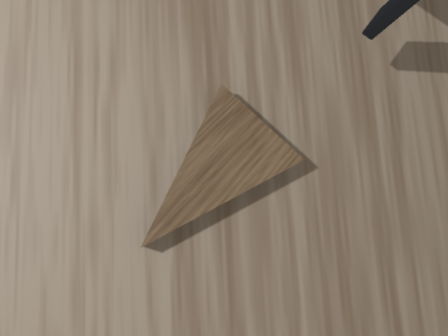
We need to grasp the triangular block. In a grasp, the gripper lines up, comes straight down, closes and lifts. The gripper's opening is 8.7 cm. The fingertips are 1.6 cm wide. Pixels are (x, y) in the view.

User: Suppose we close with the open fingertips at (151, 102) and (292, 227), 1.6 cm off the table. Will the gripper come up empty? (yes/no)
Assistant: yes
